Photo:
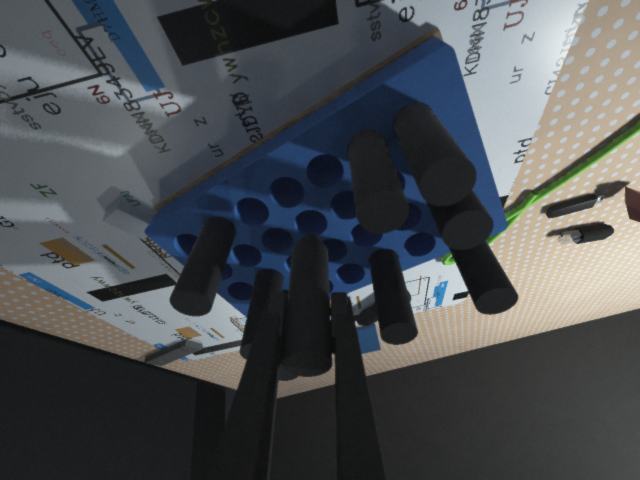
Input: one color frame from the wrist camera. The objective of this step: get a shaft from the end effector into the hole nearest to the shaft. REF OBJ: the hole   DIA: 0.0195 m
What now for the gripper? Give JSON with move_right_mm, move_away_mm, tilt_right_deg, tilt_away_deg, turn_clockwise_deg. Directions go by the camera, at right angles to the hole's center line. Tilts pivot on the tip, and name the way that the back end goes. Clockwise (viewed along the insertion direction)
{"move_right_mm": 0.0, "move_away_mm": 0.0, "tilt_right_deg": -1, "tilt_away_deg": -1, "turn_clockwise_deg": 0}
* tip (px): (310, 238)
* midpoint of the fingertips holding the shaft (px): (309, 301)
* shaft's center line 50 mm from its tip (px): (308, 312)
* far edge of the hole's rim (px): (310, 236)
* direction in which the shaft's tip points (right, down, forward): [-0.02, -0.66, 0.75]
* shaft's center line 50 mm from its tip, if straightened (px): (307, 310)
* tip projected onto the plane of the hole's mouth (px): (310, 223)
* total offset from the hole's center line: 0.0 mm
